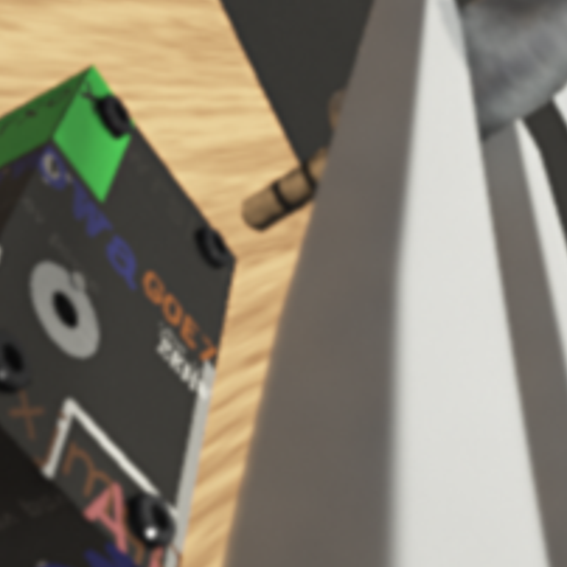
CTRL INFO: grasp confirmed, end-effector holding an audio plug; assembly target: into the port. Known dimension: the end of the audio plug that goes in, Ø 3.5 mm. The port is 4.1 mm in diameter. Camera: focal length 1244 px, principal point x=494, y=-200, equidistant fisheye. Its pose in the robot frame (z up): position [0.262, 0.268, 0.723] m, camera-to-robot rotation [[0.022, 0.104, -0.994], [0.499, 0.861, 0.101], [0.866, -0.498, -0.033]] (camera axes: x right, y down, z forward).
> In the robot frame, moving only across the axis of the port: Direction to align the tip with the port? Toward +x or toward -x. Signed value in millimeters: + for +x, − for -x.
1

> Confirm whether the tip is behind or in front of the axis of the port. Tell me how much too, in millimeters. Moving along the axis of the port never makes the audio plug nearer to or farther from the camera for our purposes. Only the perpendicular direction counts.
Behind, 1 mm

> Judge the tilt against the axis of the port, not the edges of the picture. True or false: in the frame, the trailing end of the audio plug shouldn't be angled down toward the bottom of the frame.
False

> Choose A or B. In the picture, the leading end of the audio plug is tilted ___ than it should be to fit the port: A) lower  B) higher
A

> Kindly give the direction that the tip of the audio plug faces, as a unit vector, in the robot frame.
[-0.12, 0.12, -0.99]

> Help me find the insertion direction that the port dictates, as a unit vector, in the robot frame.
[0.00, 0.00, -1.00]

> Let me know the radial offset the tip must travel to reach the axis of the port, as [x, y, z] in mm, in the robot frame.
[0.5, -0.1, 0.0]

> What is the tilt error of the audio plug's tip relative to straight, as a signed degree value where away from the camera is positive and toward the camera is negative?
+9°

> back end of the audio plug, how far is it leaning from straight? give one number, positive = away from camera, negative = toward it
-9°

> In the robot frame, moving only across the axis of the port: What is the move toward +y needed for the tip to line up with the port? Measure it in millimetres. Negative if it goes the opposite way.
0

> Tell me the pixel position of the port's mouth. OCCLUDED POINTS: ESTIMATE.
x=64, y=309

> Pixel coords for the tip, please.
x=250, y=218

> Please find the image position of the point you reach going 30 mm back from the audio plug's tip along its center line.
x=517, y=46

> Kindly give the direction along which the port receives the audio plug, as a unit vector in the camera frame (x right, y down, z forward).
[-0.87, 0.50, 0.03]

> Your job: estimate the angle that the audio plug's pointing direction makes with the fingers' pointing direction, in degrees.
87°

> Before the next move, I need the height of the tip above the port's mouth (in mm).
22 mm

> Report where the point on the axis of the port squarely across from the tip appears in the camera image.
x=248, y=219

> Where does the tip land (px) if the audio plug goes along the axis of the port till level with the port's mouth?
x=67, y=308
